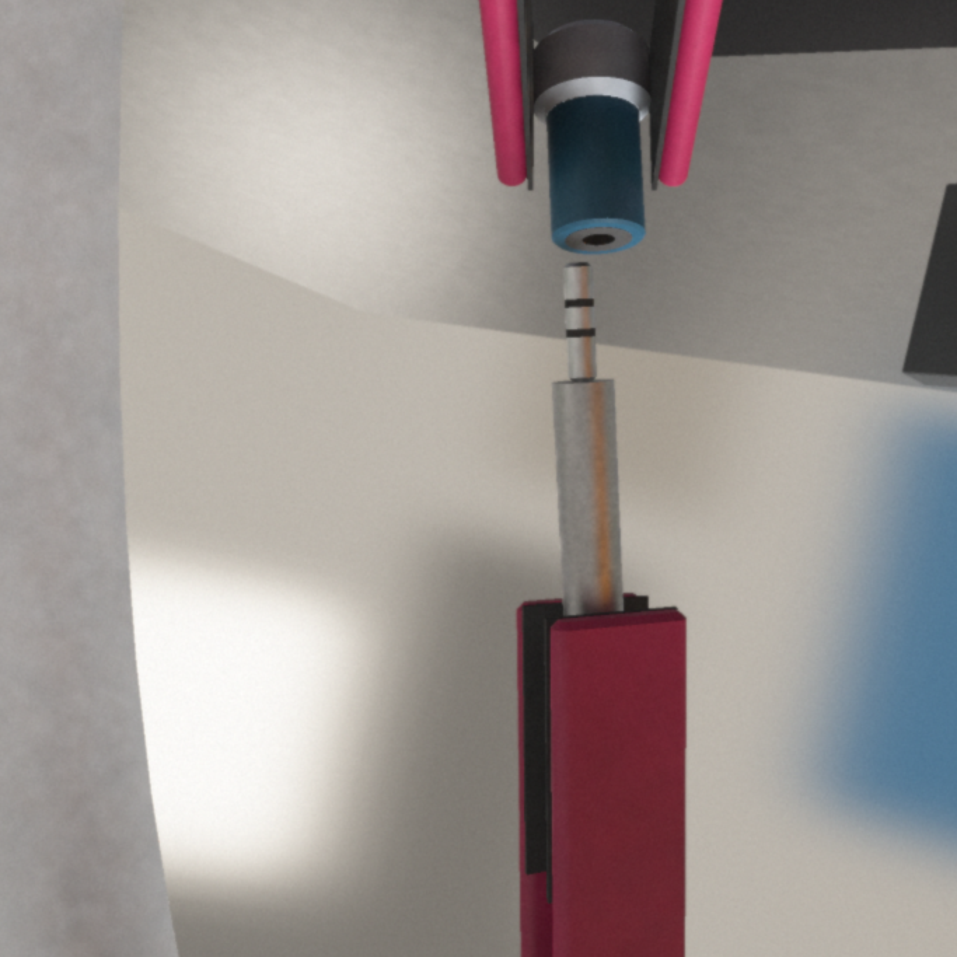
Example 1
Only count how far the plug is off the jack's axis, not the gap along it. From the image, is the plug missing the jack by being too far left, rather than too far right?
Yes

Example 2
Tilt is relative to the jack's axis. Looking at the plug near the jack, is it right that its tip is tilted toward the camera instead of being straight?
Yes
